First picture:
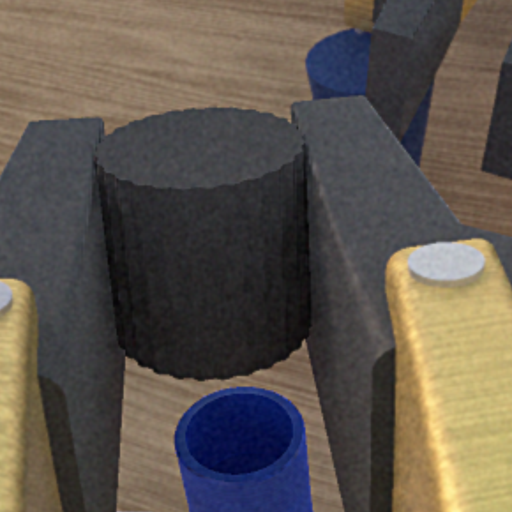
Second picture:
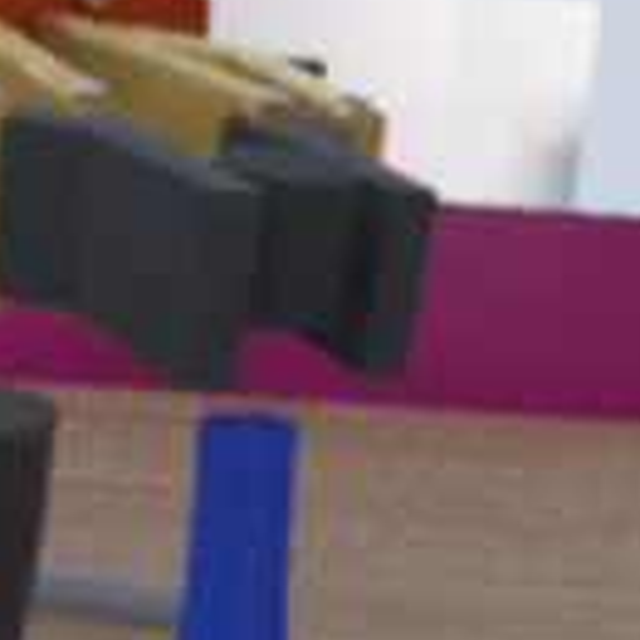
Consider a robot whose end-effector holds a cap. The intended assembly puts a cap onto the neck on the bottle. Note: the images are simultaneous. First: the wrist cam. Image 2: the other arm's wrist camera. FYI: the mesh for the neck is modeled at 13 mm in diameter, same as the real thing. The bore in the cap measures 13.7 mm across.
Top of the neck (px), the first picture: x=239, y=432
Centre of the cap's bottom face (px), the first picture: x=213, y=324
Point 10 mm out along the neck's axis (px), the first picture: x=228, y=366
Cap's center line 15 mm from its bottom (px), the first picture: x=202, y=177
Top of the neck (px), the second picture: x=248, y=420
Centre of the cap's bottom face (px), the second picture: x=267, y=308
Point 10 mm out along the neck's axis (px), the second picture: x=254, y=342
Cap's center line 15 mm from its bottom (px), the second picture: x=284, y=189
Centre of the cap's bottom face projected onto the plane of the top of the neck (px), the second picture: x=259, y=422
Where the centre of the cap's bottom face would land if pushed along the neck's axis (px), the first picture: x=229, y=423
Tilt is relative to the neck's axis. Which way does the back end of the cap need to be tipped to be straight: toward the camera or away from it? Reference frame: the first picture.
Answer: The back end needs to be tipped toward the camera.
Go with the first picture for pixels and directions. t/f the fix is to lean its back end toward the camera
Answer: true
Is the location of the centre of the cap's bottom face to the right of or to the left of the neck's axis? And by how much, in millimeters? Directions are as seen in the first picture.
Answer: Left, 0.7 mm
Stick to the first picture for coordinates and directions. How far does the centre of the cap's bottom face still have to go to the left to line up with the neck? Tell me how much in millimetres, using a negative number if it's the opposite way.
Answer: -0.7
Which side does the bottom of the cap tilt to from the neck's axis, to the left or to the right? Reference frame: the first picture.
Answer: Left
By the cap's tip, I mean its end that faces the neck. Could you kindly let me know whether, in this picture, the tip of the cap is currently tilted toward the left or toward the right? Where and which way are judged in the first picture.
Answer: The tip is tilted toward the left.
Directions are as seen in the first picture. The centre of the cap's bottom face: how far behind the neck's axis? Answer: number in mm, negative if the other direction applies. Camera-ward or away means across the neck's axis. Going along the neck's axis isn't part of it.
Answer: 1.4
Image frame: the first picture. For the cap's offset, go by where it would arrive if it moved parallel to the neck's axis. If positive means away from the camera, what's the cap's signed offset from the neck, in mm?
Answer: +1.4 mm
